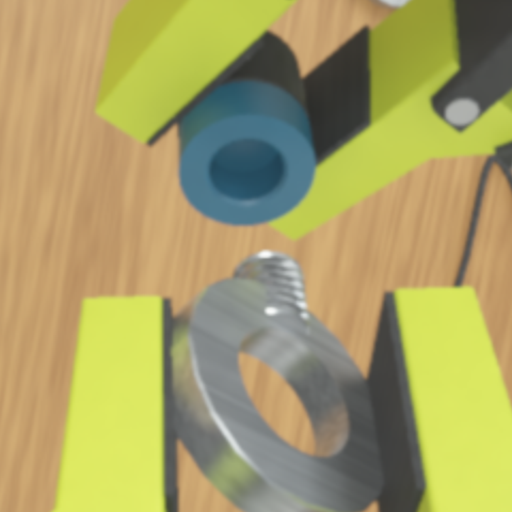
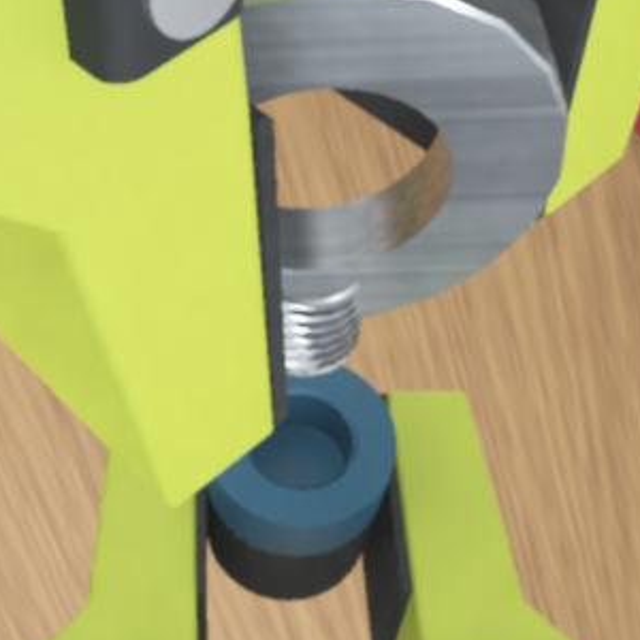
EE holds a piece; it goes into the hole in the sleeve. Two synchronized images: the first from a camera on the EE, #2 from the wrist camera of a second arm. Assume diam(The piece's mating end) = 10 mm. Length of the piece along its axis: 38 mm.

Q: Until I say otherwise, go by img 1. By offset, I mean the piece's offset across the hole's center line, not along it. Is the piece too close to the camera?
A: No.

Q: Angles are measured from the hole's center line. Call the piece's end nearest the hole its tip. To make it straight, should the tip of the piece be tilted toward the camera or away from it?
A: The tip should be tilted 3° away from the camera.

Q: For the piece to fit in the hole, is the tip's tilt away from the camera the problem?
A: No

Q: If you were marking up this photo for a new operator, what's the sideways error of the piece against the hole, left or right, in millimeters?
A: Right, 1.4 mm

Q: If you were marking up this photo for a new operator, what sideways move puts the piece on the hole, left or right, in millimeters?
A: Left, 1.4 mm

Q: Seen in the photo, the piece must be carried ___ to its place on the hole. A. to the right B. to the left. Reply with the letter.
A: B
